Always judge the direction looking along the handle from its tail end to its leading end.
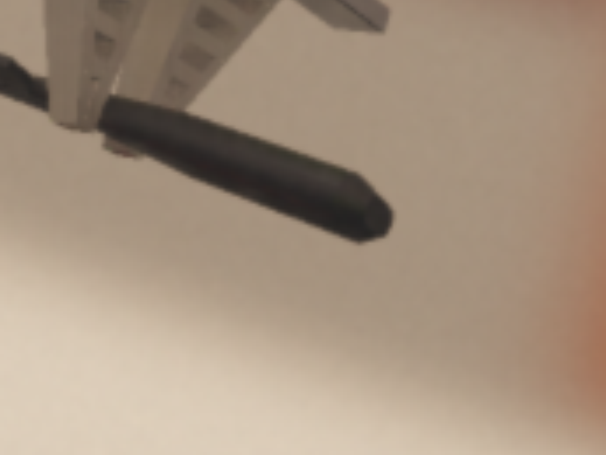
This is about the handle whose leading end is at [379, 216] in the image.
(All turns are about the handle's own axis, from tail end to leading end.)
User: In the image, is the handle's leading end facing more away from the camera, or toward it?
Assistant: toward
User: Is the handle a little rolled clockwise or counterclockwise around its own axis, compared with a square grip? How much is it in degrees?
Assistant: counterclockwise, 10.8°
